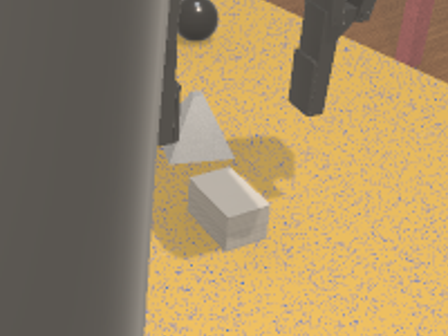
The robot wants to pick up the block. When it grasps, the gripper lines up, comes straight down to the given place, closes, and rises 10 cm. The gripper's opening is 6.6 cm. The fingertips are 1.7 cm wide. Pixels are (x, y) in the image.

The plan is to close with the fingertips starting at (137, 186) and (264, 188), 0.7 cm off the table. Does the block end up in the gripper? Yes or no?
No
